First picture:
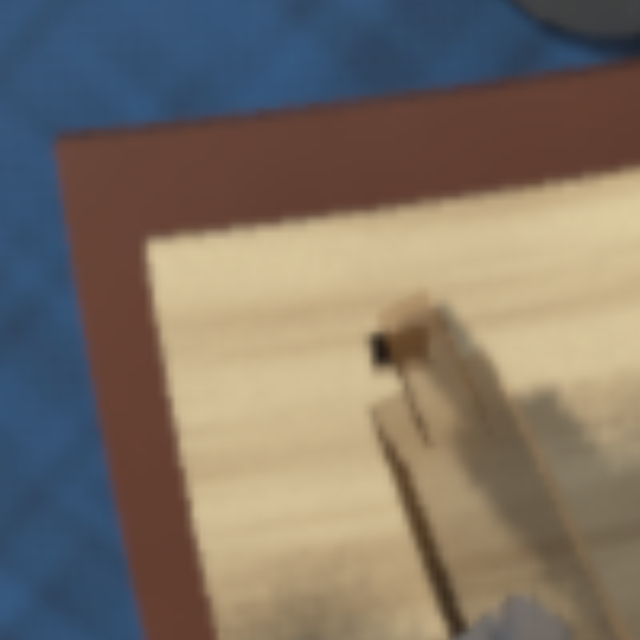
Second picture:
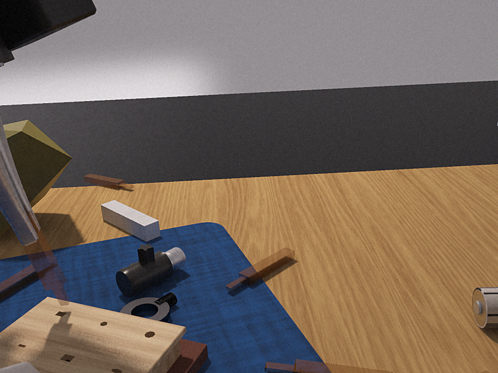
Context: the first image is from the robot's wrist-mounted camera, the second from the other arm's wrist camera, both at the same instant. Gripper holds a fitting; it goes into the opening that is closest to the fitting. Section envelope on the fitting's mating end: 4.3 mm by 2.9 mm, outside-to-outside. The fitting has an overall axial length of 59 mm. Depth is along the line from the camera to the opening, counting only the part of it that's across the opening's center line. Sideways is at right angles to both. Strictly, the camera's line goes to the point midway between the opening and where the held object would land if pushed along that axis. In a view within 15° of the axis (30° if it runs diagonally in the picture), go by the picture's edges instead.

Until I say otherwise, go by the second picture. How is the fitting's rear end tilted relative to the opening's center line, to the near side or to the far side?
near side

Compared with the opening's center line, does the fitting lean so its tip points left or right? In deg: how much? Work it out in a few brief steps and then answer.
Tip at (65, 303)
30 mm back along its center line: (43, 261)
If it were straight, that would be at (55, 251)
The difference has a component of 13.1 px left
At about 2.2 px/mm, that's 13.1 / 2.2 = 6.0 mm
Its rear end leans asin(6.0 / 30) = 12° that way, so its tip points right
=> 12 degrees right

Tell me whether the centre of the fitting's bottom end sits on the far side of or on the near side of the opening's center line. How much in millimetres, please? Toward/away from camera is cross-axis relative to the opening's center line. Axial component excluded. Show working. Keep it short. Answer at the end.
The second picture: tip at (65, 303), opening at (60, 314)
The first picture: tip at (409, 315), opening at (401, 351)
Let g be the gap along the axis, d the offset away from the second picture's camera, and s the offset to the right in the second picture
s ≈ 3.2 mm
In the second picture it looks 4.6 mm out along the axis: 0.85 g + 0.52 d = 4.6
In the first picture it looks -2.1 mm out along the axis: 0.29 g - 0.87 d - 0.39 s = -2.1
Solving: g = 4.0 mm, d = 2.3 mm
=> 2.3 mm to the far side
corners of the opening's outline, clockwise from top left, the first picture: (367, 335), (428, 325), (434, 367), (374, 376)
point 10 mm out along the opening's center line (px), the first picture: (421, 384)
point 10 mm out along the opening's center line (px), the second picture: (57, 297)
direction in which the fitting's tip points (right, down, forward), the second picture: [0.15, 0.80, 0.58]
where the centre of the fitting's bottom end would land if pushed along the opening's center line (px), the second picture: (66, 310)
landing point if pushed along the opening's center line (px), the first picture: (401, 303)

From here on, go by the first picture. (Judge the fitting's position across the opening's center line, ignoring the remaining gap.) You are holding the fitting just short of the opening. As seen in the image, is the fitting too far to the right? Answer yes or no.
Yes

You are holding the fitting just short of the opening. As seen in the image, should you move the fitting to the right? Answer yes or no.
No

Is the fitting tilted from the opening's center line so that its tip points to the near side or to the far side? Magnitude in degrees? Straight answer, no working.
14 degrees to the near side

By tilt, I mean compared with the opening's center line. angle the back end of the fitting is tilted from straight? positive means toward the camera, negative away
-14°
